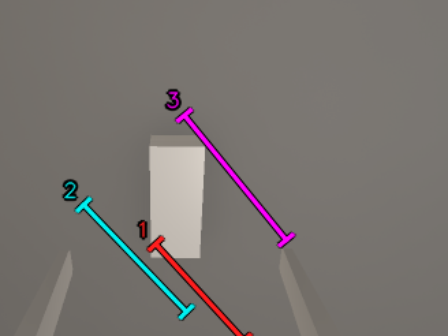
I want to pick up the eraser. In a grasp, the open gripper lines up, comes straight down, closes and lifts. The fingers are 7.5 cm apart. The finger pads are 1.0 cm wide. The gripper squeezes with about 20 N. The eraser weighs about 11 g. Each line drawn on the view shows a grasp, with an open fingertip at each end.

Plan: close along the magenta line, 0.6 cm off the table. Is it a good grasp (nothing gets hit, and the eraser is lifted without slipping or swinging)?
No
